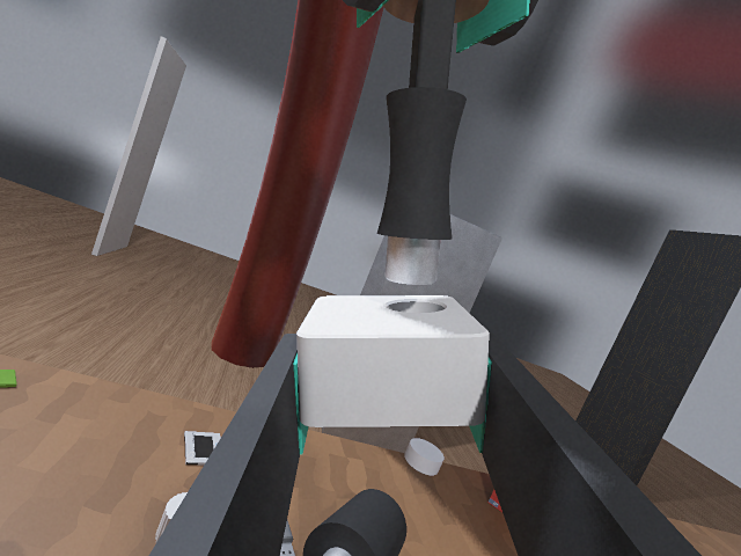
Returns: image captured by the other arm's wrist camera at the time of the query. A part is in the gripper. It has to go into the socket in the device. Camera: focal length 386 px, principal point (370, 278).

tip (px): (410, 279)
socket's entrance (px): (415, 305)
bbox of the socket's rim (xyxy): [386, 299, 444, 312]
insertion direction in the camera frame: [0.00, 0.99, 0.16]
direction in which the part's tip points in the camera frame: [-0.06, 0.98, 0.18]
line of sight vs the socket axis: 77 degrees
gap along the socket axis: 6.3 mm
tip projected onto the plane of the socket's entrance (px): (410, 306)
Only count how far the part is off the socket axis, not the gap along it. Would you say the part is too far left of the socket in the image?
Yes
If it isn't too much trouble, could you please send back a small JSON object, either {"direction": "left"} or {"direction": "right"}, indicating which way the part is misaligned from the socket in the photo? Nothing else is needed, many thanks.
{"direction": "left"}
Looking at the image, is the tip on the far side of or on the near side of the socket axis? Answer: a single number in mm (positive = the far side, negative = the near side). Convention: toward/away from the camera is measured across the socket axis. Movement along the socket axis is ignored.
-1.4
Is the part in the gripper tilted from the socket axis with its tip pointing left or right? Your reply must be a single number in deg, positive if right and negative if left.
-4
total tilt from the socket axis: 4 degrees
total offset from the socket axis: 1.8 mm
